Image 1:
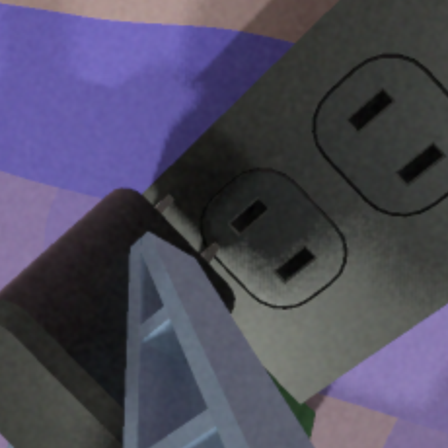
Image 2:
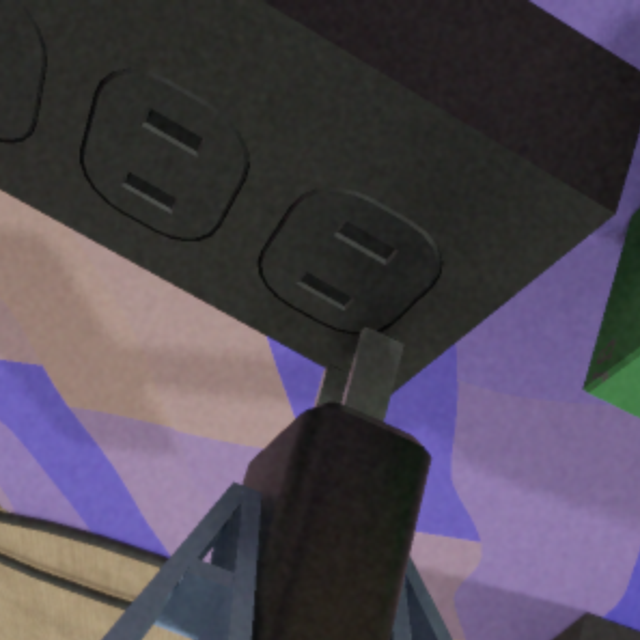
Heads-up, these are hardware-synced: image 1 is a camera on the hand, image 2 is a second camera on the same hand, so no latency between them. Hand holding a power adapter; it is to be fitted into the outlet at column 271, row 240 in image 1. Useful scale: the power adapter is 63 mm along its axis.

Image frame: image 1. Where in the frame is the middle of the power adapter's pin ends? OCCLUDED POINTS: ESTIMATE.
(184,229)
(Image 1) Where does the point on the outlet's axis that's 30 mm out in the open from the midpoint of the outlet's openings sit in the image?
(241,304)
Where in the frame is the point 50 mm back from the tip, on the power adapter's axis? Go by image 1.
(75,363)
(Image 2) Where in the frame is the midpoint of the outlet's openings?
(344,268)
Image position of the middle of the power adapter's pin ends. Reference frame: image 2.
(363,354)
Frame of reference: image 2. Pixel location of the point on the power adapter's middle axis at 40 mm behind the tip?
(296,596)
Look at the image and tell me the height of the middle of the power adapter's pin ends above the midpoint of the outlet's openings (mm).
1.7 mm
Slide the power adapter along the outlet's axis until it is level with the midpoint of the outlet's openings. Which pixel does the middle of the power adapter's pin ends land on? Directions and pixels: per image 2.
(366,345)
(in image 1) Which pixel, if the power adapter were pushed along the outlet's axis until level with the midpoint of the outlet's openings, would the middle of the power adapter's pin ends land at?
(186,226)
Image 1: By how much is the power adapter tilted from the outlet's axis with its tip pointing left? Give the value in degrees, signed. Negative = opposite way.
-4
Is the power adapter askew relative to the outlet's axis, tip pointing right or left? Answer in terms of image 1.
Right
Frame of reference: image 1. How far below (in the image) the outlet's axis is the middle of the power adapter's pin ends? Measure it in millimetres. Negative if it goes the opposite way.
-1.0
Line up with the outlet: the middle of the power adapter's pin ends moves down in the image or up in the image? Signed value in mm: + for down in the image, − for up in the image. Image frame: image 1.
1.0
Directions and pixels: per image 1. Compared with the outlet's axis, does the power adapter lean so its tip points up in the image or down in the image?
Up
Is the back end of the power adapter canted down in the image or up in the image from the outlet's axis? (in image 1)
Down
